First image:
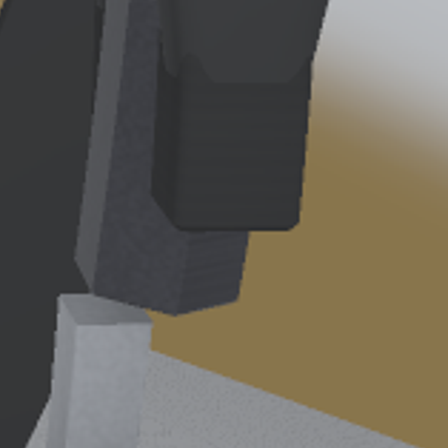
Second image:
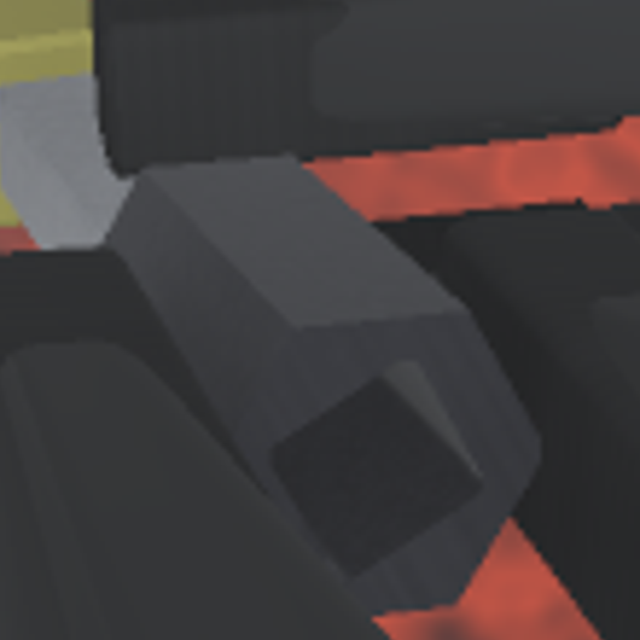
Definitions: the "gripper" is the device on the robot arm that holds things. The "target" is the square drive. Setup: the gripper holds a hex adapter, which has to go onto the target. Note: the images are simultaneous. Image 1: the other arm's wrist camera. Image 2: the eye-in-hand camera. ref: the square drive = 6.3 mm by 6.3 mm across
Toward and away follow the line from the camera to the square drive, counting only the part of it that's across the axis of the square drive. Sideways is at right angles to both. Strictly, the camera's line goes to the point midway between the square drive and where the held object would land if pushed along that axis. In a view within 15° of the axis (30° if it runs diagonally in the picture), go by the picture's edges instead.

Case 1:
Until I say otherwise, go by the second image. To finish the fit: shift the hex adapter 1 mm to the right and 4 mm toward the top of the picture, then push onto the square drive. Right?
Not yet. That move goes the wrong way. Tilt the hex adapter's back end 3.4° toward the bottom of the picture, pivoting on its leading end. Twist it 26.6° clockwise, as seen from its back end. Move the hex adapter 1 mm to the right and 4 mm toward the bottom of the picture. Then push it straight on.
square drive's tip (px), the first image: [105, 308]
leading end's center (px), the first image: [154, 283]
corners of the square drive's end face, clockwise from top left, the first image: [58, 294], [131, 291], [154, 323], [77, 325]
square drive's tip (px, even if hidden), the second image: [212, 356]
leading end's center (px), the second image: [215, 289]
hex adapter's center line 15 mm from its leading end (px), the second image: [312, 397]
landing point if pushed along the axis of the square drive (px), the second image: [204, 274]
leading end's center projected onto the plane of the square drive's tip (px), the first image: [152, 305]

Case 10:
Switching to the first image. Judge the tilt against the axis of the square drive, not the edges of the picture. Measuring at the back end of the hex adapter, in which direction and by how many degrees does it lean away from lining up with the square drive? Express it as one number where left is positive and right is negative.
-3.3°

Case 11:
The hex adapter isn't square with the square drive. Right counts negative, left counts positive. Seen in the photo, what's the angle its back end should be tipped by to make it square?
3.3°
